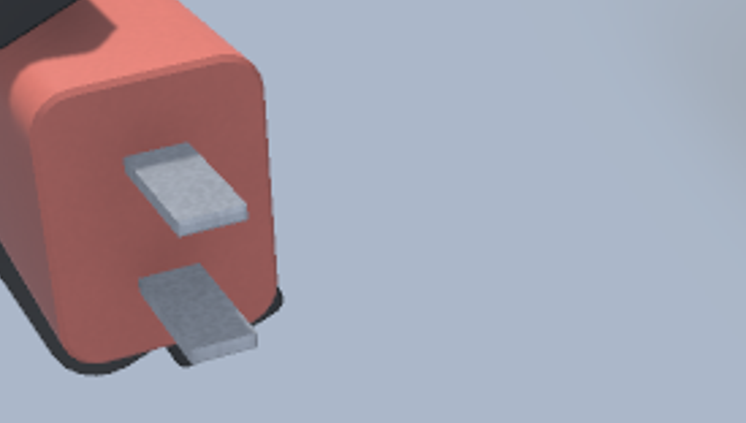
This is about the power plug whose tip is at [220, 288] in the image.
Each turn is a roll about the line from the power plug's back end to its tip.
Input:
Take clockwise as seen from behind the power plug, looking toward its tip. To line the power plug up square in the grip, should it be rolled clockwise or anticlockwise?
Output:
clockwise
